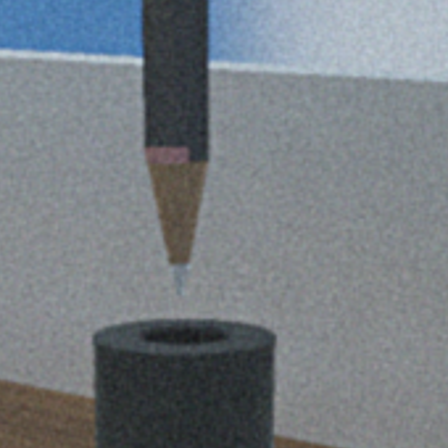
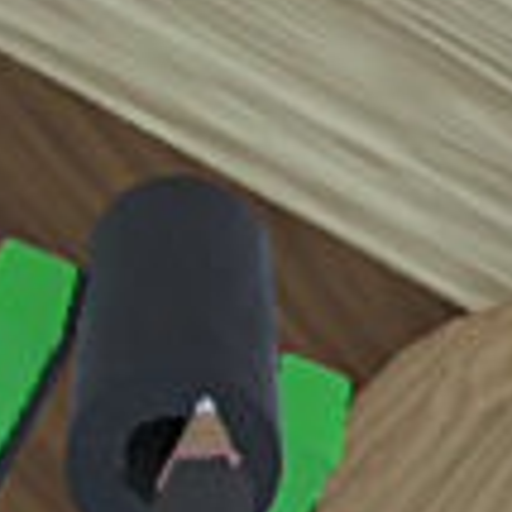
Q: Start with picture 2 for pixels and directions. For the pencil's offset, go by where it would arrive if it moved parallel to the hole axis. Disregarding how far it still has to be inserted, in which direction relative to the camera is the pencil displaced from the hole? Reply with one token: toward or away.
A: toward

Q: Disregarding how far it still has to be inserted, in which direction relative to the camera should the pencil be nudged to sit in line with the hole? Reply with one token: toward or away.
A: away

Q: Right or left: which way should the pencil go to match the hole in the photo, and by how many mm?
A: Left, 3.4 mm

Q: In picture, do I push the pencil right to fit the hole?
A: No

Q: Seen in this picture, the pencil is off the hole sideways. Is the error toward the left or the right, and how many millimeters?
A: Toward the right, 3.4 mm
